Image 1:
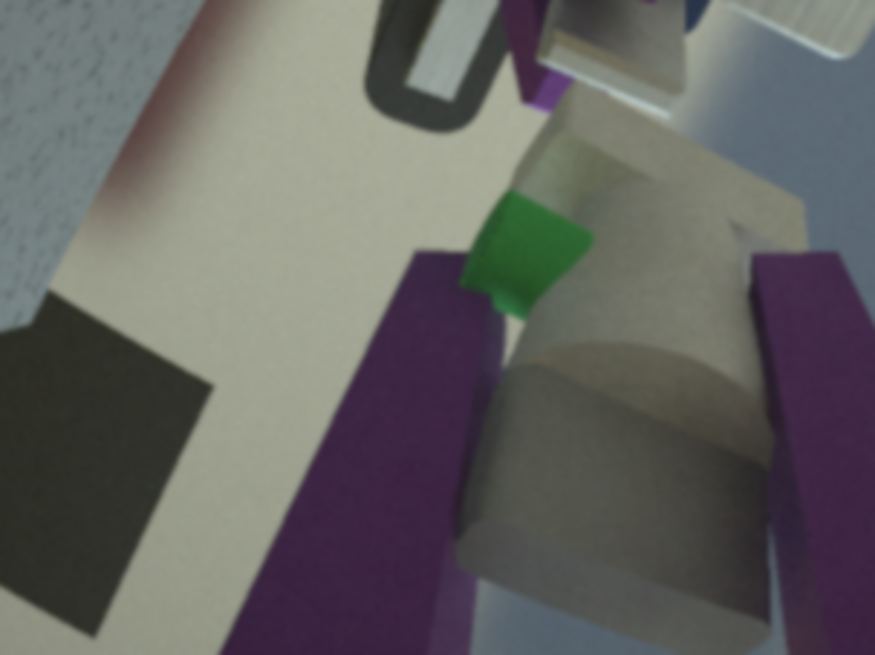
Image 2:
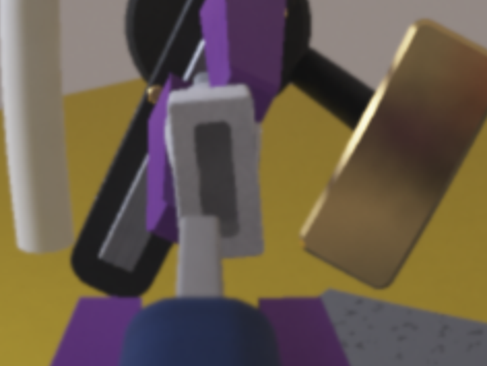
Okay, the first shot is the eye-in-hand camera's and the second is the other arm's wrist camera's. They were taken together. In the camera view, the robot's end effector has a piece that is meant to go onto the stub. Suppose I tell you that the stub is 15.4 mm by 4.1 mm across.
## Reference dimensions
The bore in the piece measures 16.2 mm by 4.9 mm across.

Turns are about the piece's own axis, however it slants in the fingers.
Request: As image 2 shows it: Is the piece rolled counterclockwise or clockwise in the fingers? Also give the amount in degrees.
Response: Counterclockwise, 30 degrees
